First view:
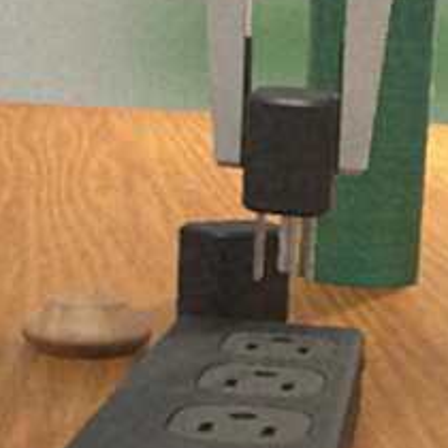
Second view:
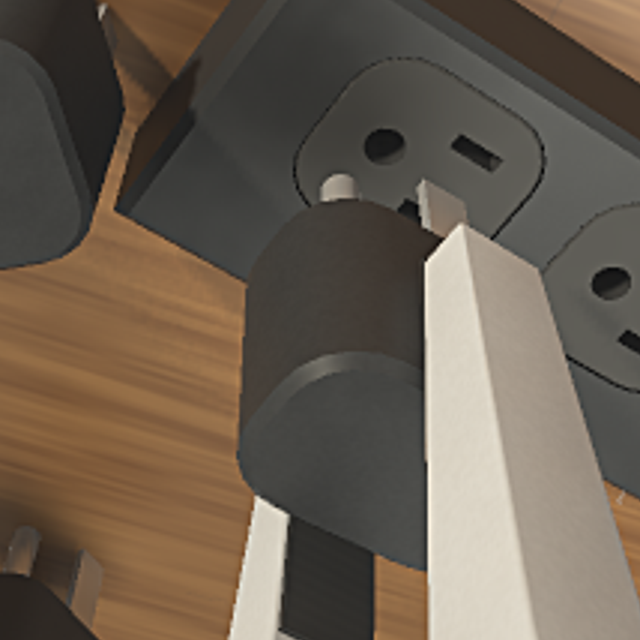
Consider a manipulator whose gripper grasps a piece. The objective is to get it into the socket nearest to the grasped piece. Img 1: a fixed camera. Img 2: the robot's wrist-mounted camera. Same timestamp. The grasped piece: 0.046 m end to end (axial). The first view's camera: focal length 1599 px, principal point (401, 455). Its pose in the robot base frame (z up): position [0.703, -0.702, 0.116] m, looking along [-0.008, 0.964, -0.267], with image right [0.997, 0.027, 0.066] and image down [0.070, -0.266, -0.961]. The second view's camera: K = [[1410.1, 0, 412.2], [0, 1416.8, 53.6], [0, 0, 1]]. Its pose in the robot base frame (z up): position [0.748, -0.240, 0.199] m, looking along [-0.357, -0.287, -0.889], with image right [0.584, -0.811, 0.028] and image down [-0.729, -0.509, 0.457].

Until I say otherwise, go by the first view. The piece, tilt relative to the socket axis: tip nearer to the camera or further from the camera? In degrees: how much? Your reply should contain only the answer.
further, 3 degrees
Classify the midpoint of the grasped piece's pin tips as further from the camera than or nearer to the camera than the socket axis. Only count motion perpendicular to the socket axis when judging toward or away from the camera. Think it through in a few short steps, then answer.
The first view: tip at (284, 276), socket at (279, 344)
The second view: tip at (378, 209), socket at (419, 167)
Let g be the gap along the axis, d the offset away from the first view's camera, and s the offset to the right in the first view
s ≈ 0.6 mm
In the first view it looks 17.4 mm out along the axis: 0.98 g + 0.2 d = 17.4
In the second view it looks -5.5 mm across the axis (right is positive): -0.83 d + 0.55 s = -5.5
Solving: g = 16.3 mm, d = 7.0 mm
So: further
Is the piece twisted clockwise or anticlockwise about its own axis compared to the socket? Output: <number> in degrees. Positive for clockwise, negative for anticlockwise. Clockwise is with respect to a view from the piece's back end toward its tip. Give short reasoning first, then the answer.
Across its tip, its midline runs from (257, 274) to (312, 278)
Matched to the socket, that would run from (257, 274) to (312, 278)
So it's rolled about 0°
So: 0
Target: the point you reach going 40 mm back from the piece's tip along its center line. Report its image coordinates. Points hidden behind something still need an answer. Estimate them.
(293, 117)
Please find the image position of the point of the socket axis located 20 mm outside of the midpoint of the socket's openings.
(283, 266)
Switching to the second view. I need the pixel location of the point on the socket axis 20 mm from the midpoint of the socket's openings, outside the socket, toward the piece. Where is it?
(424, 252)
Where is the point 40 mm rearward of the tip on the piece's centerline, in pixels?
(398, 433)
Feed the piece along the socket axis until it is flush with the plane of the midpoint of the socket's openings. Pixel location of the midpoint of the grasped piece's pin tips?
(377, 143)
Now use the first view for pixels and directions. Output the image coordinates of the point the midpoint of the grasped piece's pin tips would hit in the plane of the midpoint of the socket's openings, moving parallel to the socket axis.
(281, 339)
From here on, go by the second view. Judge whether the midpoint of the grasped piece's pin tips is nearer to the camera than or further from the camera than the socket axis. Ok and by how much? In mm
nearer, 4.2 mm
